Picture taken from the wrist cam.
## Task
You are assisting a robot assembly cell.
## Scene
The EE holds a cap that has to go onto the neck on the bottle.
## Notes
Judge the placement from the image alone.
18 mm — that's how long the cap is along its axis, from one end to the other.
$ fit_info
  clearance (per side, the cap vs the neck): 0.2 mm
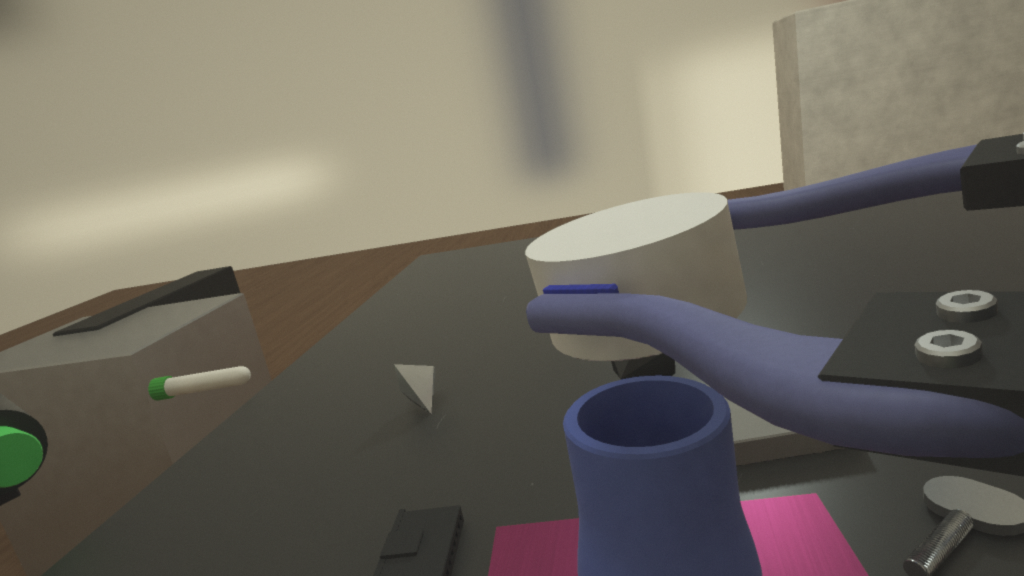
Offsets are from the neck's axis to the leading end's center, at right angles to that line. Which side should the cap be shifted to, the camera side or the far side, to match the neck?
The camera side, 2.7 mm.
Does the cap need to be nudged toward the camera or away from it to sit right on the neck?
Toward it
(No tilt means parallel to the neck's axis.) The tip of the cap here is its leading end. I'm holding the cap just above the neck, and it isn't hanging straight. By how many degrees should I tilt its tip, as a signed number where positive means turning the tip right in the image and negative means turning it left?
-6°
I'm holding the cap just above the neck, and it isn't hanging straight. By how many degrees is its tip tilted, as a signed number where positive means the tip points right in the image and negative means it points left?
6°
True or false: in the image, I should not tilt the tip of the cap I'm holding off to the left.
False
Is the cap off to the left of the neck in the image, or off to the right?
It's off to the right.
